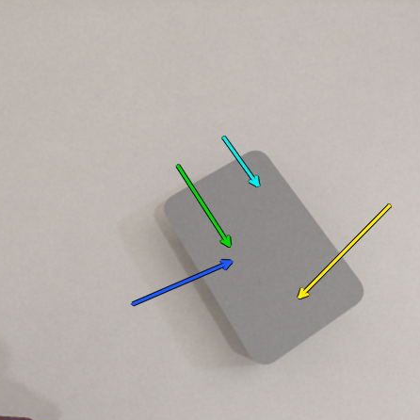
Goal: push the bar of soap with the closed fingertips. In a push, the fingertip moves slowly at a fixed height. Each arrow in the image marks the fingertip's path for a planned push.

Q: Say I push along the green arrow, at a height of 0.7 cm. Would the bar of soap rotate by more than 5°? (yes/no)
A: yes
